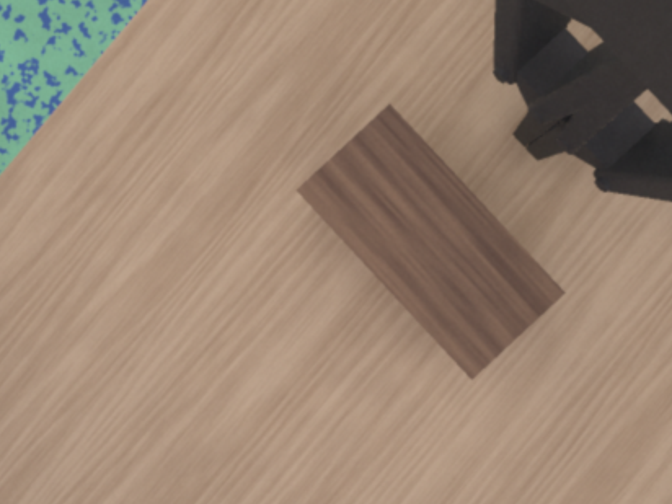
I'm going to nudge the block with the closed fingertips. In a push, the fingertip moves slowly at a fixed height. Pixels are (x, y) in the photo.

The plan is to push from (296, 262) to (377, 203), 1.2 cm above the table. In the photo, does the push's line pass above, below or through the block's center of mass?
Above it

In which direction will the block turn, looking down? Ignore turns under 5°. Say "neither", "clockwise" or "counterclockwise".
clockwise
